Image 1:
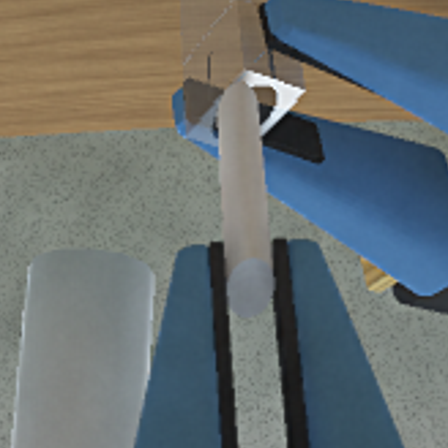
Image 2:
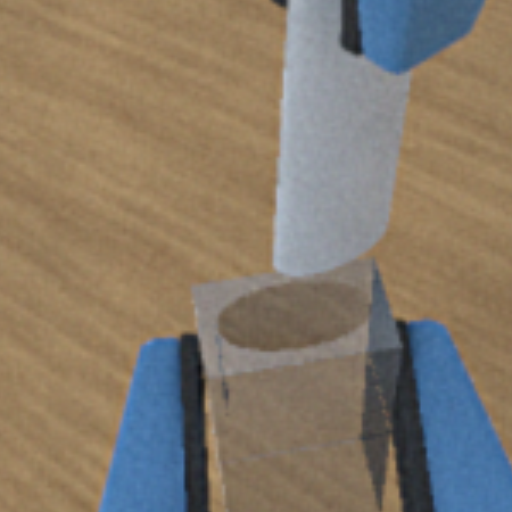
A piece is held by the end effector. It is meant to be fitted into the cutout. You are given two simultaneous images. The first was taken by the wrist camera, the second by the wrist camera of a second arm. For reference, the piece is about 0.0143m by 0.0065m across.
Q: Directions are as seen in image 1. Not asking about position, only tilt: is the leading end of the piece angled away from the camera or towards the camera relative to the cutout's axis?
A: Away
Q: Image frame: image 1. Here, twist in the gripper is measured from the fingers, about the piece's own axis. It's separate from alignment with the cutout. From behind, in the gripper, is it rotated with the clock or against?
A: with
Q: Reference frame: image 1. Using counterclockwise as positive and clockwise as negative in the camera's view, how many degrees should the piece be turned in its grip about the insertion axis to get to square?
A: +3°
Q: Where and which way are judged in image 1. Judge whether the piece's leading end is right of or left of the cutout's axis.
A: Left
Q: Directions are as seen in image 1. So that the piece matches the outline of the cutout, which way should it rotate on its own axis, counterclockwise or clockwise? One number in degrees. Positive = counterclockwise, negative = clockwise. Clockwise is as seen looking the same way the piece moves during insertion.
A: -28
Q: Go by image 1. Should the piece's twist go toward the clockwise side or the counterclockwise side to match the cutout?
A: clockwise
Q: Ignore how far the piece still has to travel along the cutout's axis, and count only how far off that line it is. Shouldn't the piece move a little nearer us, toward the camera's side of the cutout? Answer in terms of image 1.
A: No
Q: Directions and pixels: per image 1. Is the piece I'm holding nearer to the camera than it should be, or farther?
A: It's nearer than it should be.
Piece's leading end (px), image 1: [237, 114]
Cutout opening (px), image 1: [244, 114]
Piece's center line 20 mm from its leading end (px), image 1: [244, 209]
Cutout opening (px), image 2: [294, 315]
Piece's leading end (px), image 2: [331, 241]
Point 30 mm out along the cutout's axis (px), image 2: [290, 94]
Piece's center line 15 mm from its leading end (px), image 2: [344, 125]
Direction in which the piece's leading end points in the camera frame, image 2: [-0.04, 0.62, 0.78]
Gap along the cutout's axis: 5.3 mm
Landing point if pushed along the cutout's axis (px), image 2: [331, 274]
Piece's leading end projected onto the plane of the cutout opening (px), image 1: [235, 89]
